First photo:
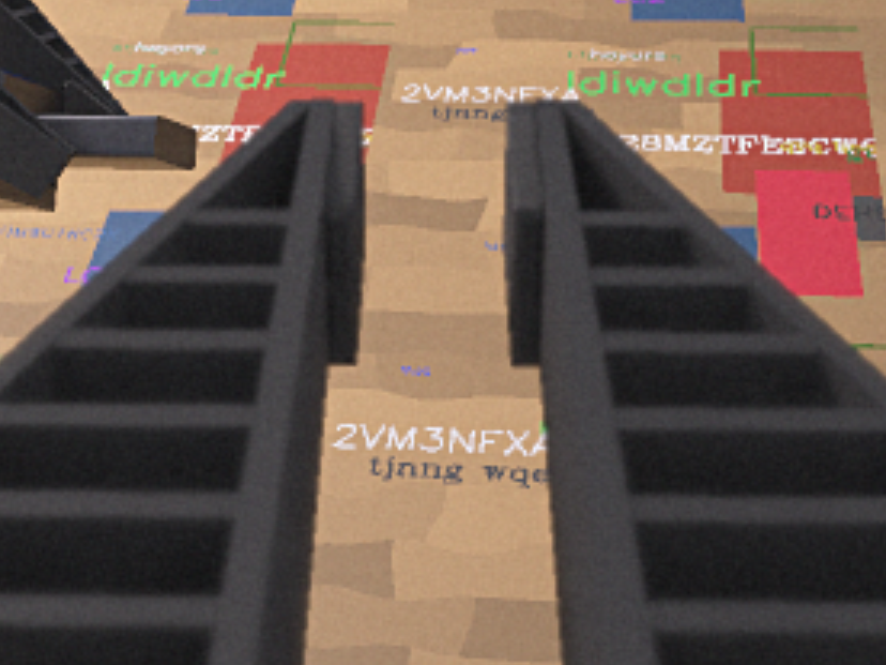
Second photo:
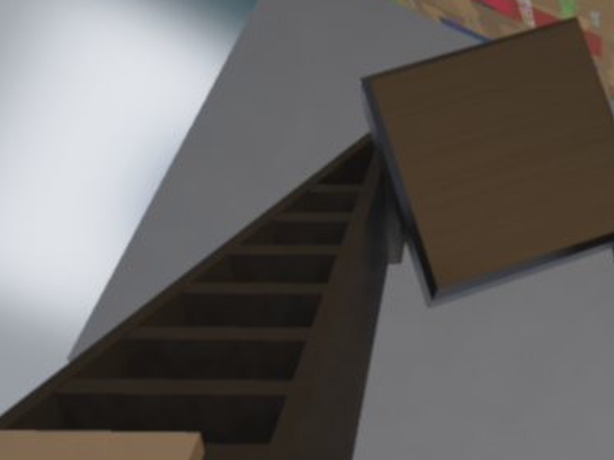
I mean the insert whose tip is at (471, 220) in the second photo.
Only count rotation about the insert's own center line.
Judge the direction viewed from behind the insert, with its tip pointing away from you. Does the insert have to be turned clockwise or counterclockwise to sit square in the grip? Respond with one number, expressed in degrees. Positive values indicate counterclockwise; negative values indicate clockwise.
-19
